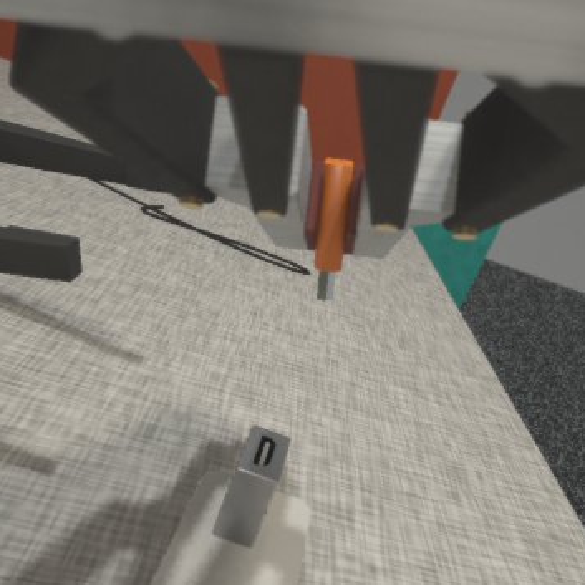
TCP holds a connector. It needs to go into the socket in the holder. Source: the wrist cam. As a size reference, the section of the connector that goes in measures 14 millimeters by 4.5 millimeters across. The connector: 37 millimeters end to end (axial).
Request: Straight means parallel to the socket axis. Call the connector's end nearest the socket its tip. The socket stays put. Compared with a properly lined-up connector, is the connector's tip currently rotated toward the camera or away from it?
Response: The tip is rotated 3° toward the camera.
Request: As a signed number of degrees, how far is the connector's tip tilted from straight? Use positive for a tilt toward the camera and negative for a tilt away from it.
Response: +3°
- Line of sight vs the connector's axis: 73°
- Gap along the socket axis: 49.1 mm
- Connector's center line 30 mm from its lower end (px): x=336, y=189
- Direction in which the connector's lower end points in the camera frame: [-0.11, 0.93, 0.34]
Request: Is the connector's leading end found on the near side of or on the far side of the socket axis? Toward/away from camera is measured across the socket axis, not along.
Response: Far side
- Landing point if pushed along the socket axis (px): x=274, y=425
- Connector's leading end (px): x=325, y=293
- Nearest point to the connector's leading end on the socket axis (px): x=319, y=311
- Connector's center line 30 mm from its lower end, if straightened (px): x=363, y=196
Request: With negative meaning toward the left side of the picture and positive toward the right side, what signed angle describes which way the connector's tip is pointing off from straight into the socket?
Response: +14°
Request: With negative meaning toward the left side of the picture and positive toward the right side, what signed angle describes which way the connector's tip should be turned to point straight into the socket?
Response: -14°
